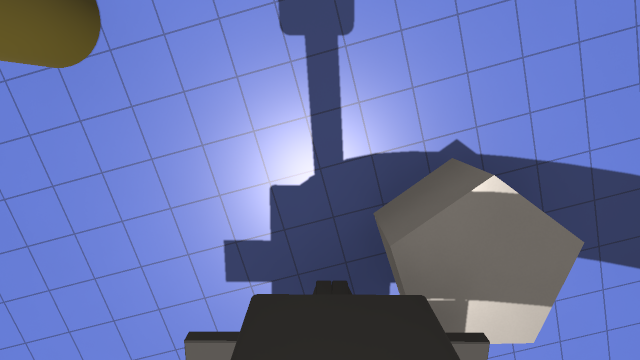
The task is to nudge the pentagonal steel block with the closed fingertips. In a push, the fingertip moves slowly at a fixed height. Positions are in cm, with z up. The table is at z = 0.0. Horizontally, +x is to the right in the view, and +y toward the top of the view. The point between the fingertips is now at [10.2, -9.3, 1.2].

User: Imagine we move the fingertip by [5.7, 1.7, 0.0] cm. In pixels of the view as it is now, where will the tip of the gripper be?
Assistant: [446, 262]

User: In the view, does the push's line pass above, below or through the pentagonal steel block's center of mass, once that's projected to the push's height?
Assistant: Below it

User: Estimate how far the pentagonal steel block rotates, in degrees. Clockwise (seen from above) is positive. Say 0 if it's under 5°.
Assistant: -33
